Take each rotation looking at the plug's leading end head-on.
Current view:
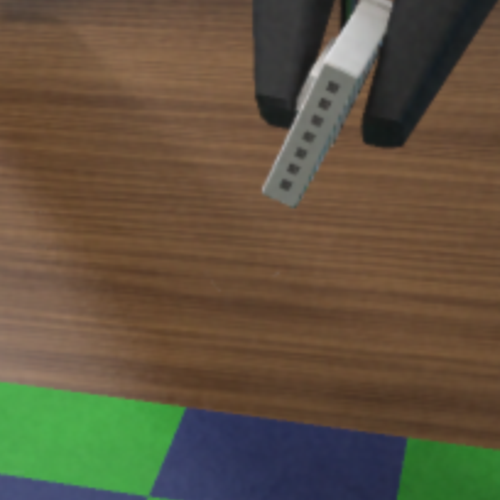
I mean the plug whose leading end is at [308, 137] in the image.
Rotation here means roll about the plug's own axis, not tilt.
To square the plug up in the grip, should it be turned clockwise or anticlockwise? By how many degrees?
Anticlockwise, 15.9°

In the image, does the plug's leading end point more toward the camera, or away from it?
Toward

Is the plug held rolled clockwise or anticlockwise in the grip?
Clockwise
